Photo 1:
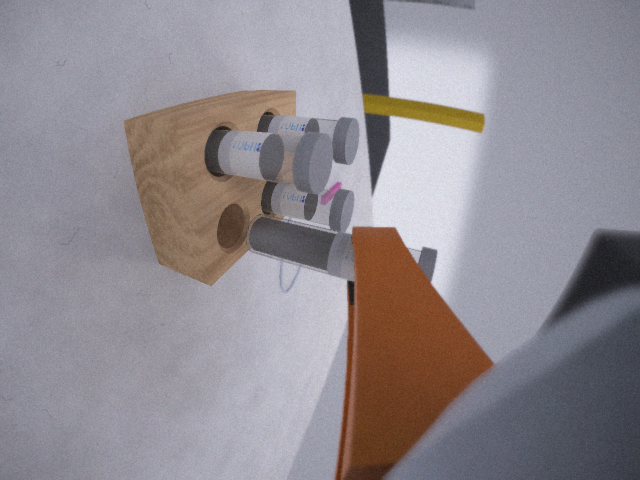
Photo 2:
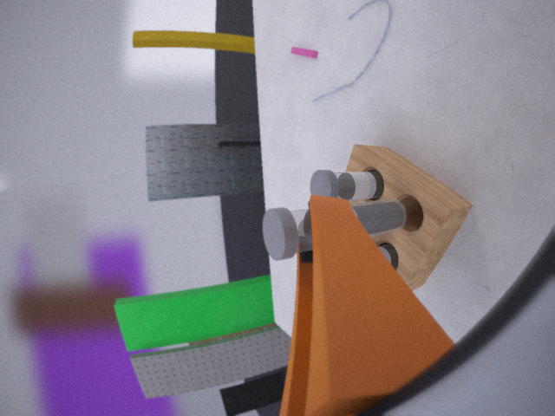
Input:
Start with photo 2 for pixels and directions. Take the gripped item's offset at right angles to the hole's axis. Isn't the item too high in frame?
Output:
Yes

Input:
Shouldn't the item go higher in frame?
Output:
No
